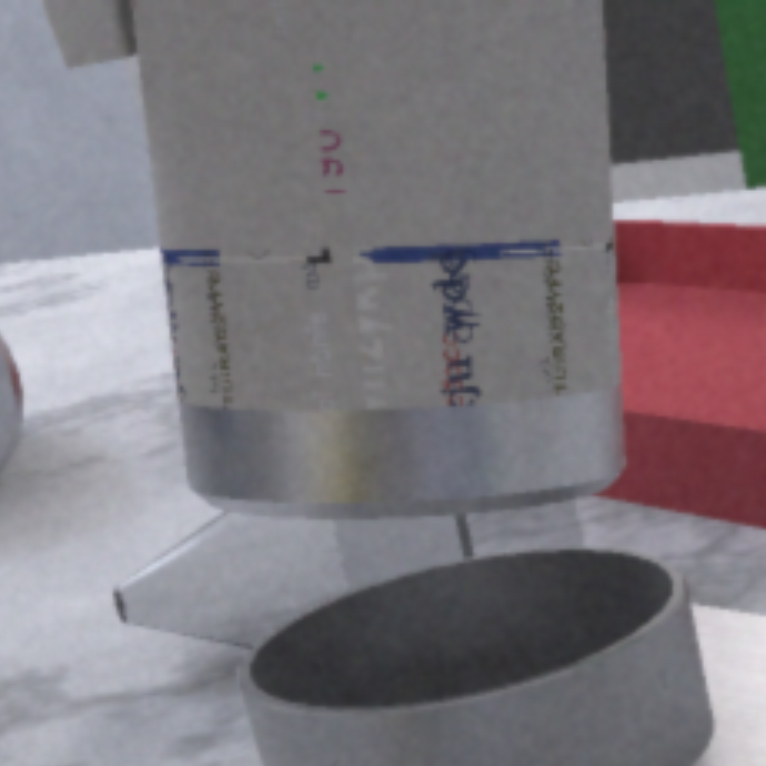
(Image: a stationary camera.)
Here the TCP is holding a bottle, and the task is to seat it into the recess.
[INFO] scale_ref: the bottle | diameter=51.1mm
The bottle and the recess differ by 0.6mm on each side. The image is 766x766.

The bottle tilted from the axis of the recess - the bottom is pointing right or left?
Left
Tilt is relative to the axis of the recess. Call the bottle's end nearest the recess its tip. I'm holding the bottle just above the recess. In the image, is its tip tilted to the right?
No
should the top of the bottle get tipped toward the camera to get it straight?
yes
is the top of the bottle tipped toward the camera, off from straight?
no
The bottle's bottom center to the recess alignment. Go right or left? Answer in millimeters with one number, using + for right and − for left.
2
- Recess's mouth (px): [462, 623]
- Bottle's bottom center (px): [411, 490]
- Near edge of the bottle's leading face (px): [421, 517]
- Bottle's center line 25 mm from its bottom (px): [393, 270]
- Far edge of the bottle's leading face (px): [402, 467]
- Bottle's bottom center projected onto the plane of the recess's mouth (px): [444, 622]
